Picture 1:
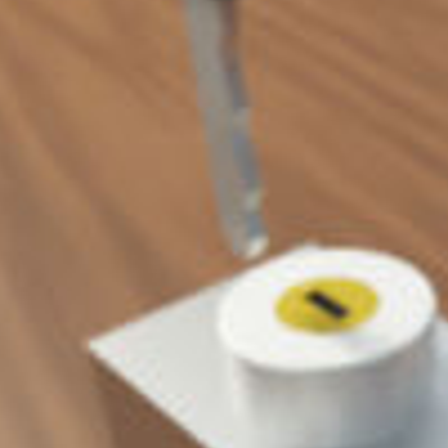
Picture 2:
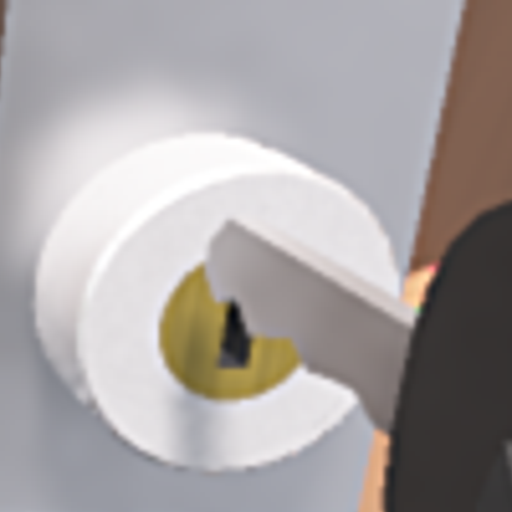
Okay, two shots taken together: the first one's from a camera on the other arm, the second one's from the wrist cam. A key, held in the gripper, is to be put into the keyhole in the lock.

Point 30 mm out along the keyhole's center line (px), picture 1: (300, 66)
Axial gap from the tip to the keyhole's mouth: 0.6 cm
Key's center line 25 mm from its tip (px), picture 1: (217, 49)
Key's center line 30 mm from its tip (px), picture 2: (411, 379)
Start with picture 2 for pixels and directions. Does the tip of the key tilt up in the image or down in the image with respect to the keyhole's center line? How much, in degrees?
0 degrees
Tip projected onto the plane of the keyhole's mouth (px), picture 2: (190, 234)
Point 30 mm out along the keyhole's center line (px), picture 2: (420, 458)
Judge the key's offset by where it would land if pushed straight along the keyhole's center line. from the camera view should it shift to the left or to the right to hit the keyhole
to the right
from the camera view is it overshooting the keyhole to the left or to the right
to the left
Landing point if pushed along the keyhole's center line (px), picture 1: (255, 297)
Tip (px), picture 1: (248, 252)
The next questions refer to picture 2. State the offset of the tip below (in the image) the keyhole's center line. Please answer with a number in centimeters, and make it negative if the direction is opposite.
-0.8
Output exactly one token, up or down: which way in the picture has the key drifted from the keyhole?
up
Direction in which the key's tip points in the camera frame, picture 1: [0.03, 0.81, 0.58]
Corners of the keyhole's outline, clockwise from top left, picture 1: (300, 296), (316, 288), (355, 312), (338, 320)
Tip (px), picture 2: (221, 254)
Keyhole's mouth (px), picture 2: (239, 325)
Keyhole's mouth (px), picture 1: (327, 304)
